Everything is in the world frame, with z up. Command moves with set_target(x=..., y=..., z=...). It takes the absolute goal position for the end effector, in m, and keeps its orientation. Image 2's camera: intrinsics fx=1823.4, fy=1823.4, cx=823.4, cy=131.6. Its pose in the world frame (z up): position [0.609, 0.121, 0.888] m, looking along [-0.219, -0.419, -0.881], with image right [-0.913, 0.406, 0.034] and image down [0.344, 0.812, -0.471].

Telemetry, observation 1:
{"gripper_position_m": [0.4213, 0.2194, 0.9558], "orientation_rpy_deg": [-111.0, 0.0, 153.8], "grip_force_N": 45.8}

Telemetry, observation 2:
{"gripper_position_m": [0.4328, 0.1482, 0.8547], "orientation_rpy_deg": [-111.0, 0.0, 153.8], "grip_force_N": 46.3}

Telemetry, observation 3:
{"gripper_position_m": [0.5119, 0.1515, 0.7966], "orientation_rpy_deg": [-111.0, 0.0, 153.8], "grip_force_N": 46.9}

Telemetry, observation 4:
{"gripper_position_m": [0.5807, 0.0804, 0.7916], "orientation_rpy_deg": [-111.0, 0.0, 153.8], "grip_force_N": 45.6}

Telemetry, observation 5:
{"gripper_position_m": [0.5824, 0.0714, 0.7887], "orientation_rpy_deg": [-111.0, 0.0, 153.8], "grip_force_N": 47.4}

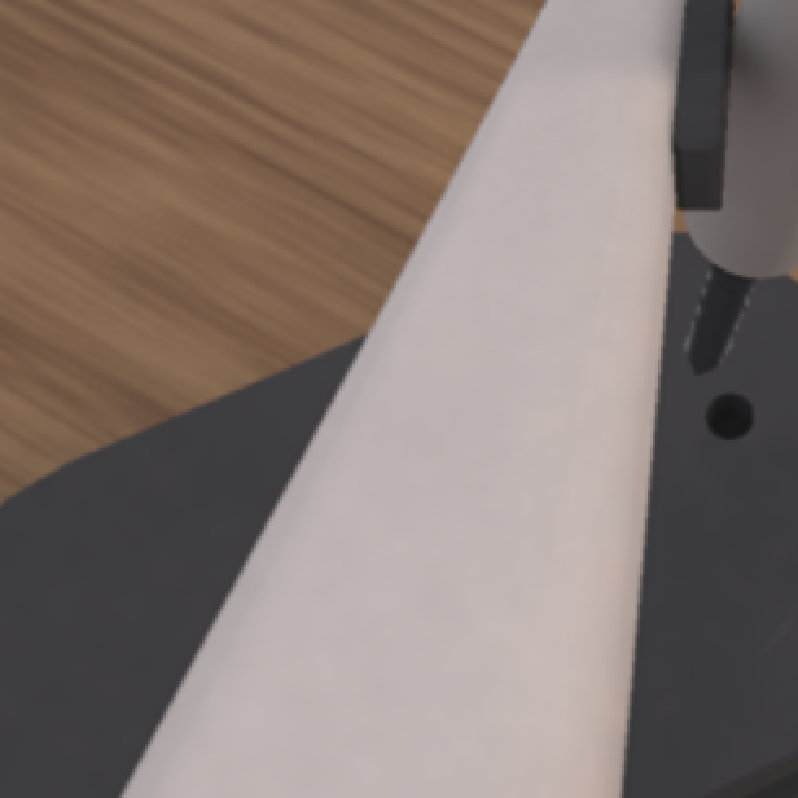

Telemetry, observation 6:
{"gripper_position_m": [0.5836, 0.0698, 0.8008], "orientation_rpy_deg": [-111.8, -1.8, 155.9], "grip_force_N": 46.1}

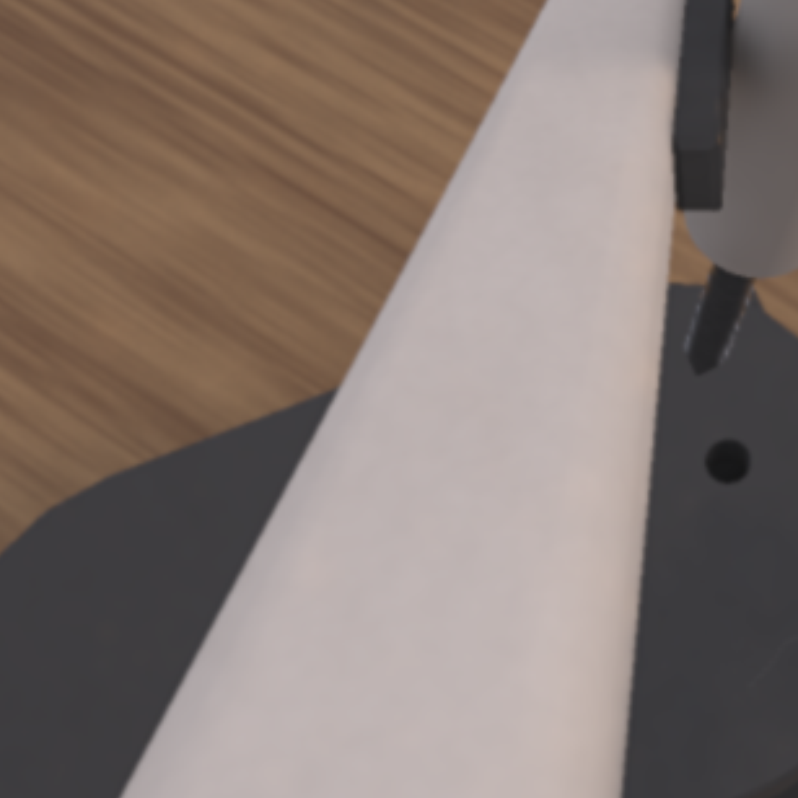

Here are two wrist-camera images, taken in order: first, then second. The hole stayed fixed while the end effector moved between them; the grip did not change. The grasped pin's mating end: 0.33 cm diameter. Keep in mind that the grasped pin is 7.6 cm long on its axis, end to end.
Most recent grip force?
46.1 N
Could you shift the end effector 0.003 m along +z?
set_target(x=0.5836, y=0.0698, z=0.8038)
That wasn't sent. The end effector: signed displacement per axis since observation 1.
[0.1623, -0.1496, -0.1550]
